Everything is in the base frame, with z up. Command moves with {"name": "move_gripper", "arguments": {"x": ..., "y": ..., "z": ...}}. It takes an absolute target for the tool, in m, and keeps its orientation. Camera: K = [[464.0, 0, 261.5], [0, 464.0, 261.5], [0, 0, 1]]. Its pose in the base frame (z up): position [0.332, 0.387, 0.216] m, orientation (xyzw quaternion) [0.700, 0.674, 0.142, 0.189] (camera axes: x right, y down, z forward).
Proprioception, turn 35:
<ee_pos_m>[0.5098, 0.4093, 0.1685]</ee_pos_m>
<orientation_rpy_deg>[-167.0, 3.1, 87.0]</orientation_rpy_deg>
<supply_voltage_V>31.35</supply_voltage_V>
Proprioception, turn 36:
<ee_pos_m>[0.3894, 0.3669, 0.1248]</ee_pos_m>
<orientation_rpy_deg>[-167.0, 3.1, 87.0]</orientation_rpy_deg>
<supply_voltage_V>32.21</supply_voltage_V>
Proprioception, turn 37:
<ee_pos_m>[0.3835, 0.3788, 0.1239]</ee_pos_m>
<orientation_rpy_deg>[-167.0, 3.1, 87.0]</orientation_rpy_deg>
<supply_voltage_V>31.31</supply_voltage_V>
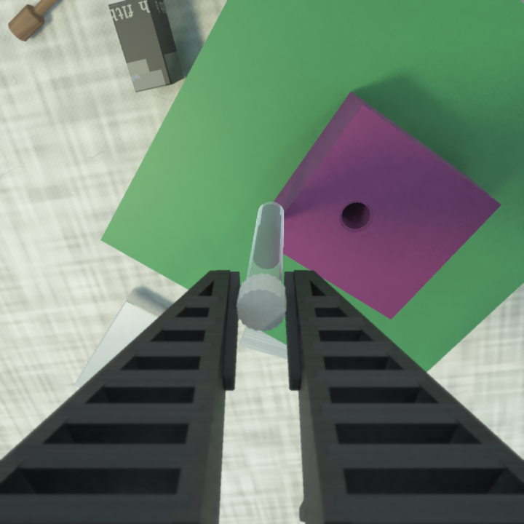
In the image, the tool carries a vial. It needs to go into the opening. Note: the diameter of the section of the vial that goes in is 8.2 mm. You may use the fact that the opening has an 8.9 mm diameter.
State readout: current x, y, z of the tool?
[0.3835, 0.3788, 0.1239]

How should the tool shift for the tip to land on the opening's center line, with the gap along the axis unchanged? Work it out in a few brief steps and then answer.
Now at [0.3835, 0.3788, 0.1239]
Move by [0.0030, 0.0264, 0.0000]
x: 0.3835 + 0.0030 = 0.3865
y: 0.3788 + 0.0264 = 0.4052
z: 0.1239 + 0.0000 = 0.1239
So: {"name": "move_gripper", "arguments": {"x": 0.3865, "y": 0.4052, "z": 0.1239}}
